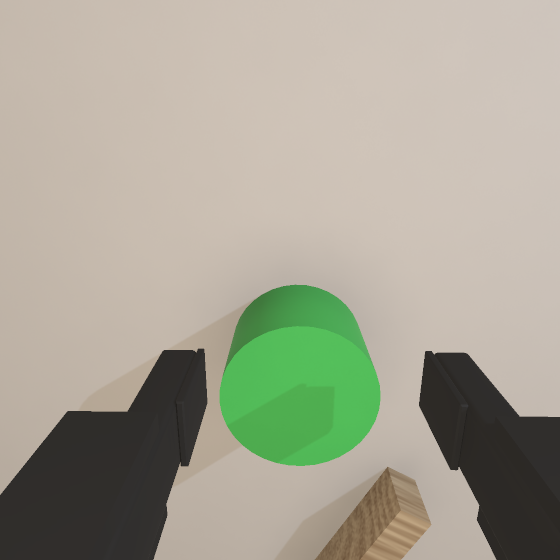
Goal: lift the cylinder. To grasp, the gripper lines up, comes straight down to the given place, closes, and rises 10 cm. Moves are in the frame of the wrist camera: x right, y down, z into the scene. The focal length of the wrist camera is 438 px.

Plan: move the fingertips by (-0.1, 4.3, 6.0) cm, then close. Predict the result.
It slips out as the fingers close.

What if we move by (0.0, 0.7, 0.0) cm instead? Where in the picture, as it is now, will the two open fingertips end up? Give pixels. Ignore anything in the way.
(206, 394) and (421, 397)

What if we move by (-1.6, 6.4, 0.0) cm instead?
(162, 553) and (377, 556)

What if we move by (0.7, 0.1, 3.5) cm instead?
(234, 360) and (410, 362)

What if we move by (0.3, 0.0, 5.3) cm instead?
(230, 351) and (391, 353)

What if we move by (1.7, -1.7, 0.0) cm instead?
(252, 329) and (467, 331)

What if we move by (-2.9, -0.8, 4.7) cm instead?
(161, 336) and (326, 337)
